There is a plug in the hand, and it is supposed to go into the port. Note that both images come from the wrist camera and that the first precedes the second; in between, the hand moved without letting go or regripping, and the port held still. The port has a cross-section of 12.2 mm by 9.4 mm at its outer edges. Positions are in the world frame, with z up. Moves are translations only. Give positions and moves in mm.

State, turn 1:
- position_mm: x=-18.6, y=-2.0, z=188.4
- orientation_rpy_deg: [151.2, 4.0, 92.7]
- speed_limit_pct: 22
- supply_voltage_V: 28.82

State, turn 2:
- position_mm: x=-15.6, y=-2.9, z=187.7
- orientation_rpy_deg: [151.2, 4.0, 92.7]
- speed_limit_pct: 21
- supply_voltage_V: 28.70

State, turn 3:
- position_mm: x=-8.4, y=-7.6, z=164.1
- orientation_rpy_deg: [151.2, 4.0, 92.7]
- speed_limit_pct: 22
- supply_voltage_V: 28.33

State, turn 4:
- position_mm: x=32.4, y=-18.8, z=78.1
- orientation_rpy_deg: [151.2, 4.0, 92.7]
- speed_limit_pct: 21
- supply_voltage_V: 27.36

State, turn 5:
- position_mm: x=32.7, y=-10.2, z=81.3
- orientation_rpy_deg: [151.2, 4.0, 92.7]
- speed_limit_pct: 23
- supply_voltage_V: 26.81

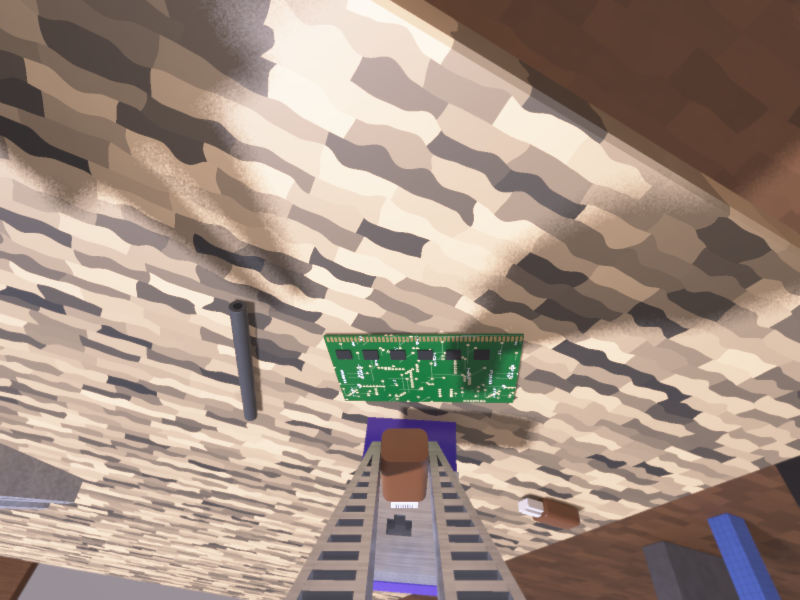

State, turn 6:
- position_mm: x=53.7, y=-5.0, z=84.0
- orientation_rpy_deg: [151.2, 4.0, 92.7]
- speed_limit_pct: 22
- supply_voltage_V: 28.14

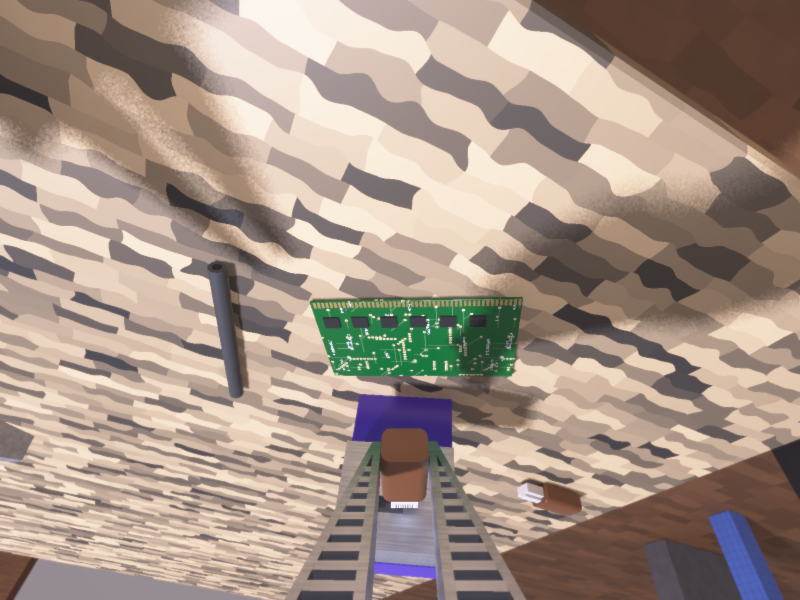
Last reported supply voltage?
28.14 V
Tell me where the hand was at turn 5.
x=32.7, y=-10.2, z=81.3
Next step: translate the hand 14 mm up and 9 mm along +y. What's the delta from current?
x=0.0, y=9.0, z=14.0
